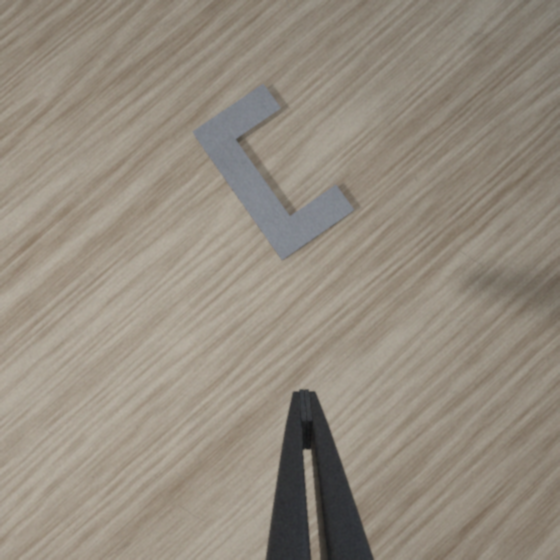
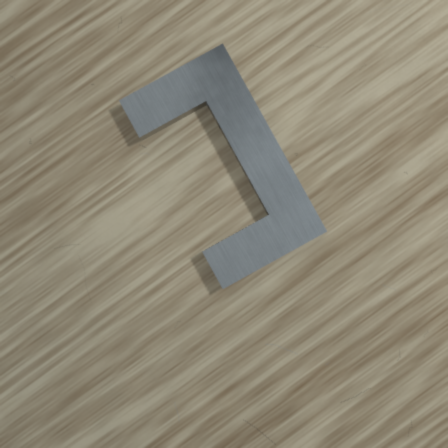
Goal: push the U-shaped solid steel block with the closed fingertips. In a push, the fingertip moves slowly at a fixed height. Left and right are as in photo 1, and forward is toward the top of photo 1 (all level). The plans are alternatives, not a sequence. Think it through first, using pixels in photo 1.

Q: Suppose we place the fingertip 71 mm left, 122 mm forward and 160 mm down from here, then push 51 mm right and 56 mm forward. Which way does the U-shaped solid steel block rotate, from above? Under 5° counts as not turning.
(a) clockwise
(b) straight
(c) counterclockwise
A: Center of mass: (264, 178)
Path: (214, 216) to (270, 156)
Looking along the push, its line passes 9 mm left of the center of mass.
Pushing on the left turns it clockwise.
Answer: a

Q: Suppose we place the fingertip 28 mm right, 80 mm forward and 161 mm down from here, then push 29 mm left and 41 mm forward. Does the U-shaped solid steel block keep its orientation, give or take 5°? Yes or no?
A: Center of mass: (264, 178)
Path: (322, 262) to (290, 217)
Looking along the push, its line passes 1 mm left of the center of mass.
That leaves almost no lever to turn it.
Answer: Yes

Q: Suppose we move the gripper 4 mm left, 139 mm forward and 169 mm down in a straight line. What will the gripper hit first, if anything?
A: Path of the gripper's tip: (303, 403) to (287, 201)
Height above the table: 166 mm to -3 mm
After 197 mm, a finger hits the U-shaped solid steel block at (287, 219).
Answer: The U-shaped solid steel block

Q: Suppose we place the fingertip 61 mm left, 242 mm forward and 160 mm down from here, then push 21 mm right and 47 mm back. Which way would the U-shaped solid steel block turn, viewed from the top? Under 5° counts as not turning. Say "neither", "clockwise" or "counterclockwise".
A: Center of mass: (264, 178)
Path: (226, 90) to (248, 139)
Looking along the push, its line passes 1 mm left of the center of mass.
That leaves almost no lever to turn it.
Answer: neither
